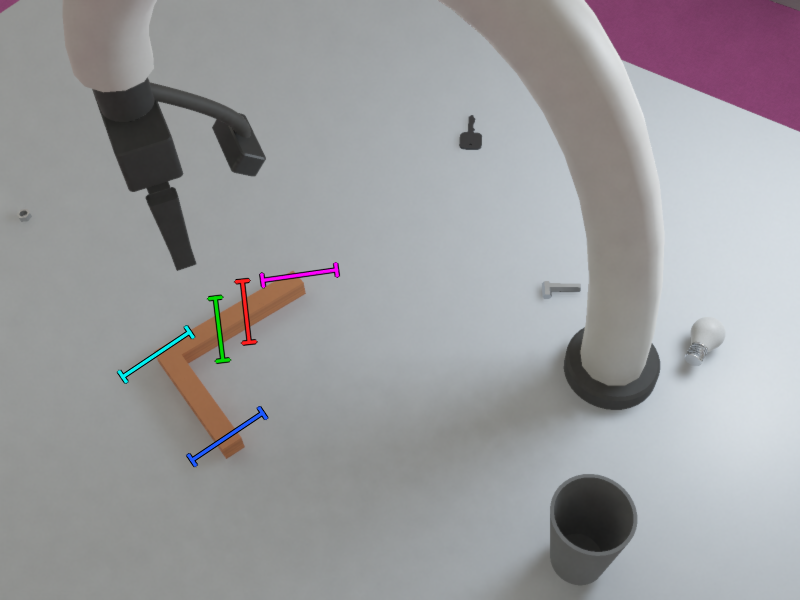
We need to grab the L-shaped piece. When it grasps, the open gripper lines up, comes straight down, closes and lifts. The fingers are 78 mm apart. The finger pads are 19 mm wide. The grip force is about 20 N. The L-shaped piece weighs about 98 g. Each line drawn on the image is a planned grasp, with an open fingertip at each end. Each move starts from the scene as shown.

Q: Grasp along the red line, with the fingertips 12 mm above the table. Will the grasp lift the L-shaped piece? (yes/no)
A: yes

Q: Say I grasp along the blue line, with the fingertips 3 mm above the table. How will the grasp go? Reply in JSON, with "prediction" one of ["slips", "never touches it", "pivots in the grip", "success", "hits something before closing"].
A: {"prediction": "success"}

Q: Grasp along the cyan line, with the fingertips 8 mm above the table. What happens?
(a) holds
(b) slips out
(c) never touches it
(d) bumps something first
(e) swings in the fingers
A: d

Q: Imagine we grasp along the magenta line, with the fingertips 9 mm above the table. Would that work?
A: No.
